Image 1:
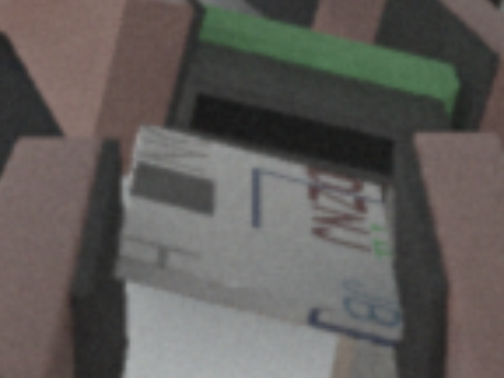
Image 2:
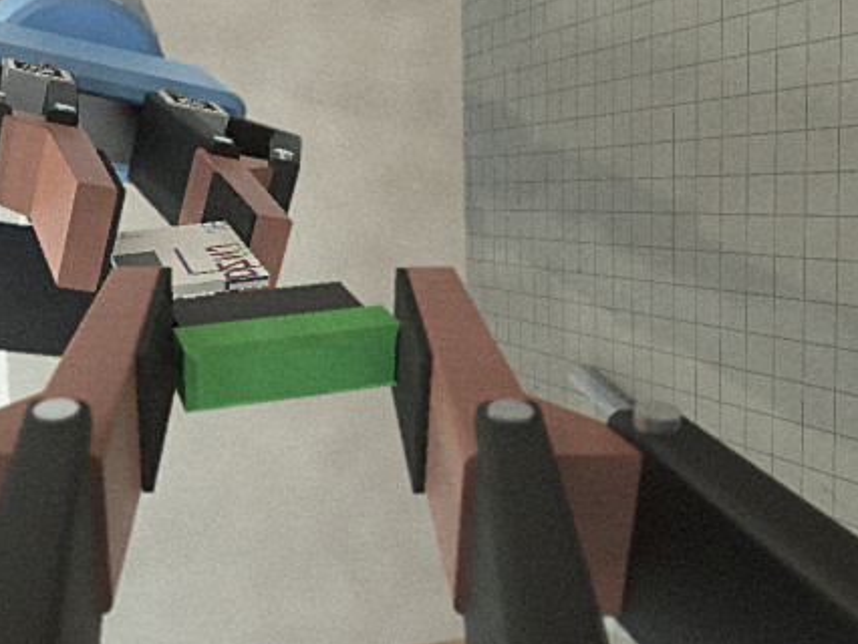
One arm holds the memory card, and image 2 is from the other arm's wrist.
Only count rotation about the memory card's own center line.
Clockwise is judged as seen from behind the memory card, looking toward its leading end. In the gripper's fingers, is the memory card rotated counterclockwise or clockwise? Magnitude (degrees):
clockwise, 16 degrees
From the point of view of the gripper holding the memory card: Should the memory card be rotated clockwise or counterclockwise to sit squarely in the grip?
counterclockwise
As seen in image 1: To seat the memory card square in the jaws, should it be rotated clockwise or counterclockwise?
counterclockwise
